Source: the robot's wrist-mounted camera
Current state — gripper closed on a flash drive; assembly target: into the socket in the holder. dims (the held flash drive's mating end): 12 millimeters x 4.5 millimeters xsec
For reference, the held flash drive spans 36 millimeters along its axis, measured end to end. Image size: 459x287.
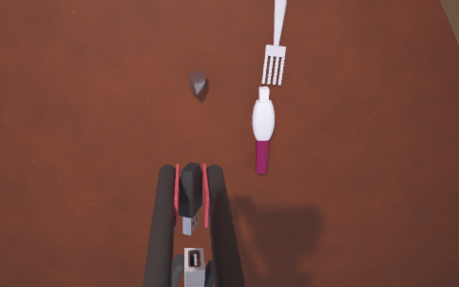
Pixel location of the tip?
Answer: [190, 228]
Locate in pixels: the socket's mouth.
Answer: [194, 258]
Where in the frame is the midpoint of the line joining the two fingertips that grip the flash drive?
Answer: [190, 177]
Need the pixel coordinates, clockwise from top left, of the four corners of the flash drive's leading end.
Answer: [190, 222], [198, 223], [190, 235], [182, 234]
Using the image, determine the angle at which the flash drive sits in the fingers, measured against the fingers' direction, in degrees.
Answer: 94.4°
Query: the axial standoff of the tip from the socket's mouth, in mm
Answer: 24.5 mm
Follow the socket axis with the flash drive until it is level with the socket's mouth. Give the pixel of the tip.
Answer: [190, 261]
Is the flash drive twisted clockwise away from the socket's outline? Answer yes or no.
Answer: Yes
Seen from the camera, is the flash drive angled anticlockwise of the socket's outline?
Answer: No
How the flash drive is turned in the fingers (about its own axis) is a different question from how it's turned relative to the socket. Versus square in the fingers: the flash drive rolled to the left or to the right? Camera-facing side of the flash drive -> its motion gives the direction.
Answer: left
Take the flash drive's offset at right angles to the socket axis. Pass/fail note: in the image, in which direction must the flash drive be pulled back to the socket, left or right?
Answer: Right
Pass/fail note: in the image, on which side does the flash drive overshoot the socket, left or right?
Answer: Left
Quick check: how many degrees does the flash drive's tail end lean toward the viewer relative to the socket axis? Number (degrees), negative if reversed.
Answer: -4.4
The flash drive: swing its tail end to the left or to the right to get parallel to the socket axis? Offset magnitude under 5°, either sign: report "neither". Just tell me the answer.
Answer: neither
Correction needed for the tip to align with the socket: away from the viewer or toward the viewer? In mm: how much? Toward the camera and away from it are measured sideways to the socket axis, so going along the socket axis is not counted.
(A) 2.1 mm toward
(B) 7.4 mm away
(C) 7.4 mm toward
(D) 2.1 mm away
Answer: D
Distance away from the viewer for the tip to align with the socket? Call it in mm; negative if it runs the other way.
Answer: 2.1
